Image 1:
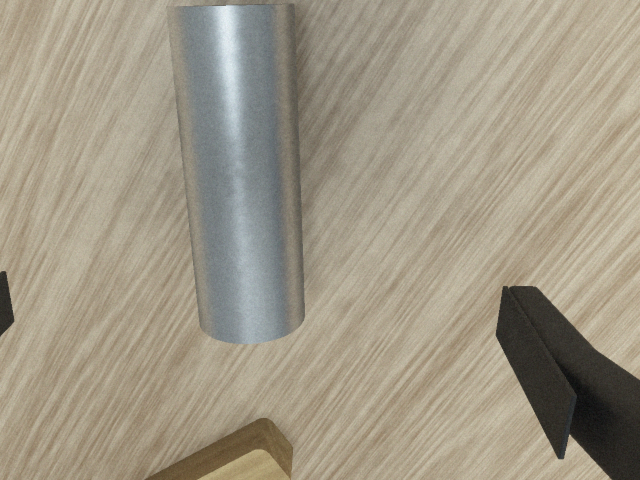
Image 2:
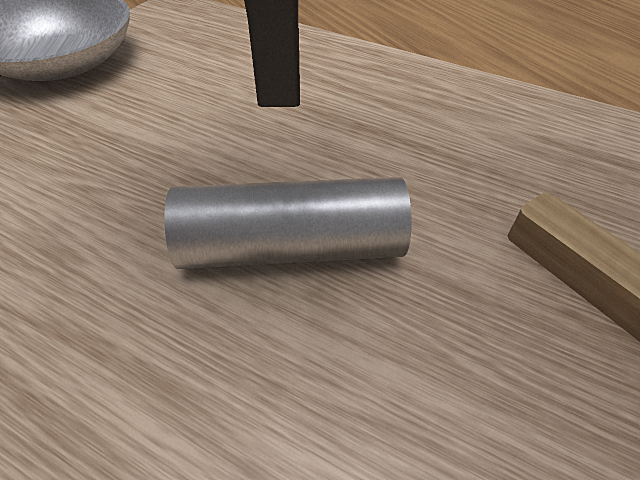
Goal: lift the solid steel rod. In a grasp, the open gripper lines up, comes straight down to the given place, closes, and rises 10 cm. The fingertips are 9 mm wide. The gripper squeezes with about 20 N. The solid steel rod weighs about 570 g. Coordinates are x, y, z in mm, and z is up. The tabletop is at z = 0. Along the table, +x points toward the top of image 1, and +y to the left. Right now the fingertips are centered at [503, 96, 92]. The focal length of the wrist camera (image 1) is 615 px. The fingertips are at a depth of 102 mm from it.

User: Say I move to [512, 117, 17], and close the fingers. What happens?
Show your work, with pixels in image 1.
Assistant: Open fingertips: [58, 142] and [354, 151]
Their height above the table: 17 mm
Way in: clear.
The fingers overlap it by 15 mm from their tips.
Width at the pads: 32 mm
Once gripped, the pads press on it about 5° from head-on.
Weight: about 570 g
Center of mass: [242, 175], 8 mm horizontally from the middle of where it's gripped
The pads can hold that.
Answer: It's held firmly, and lifts cleanly.

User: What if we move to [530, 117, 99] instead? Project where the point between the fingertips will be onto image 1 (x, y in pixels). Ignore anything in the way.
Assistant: [93, 156]

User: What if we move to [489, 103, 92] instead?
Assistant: [215, 377]
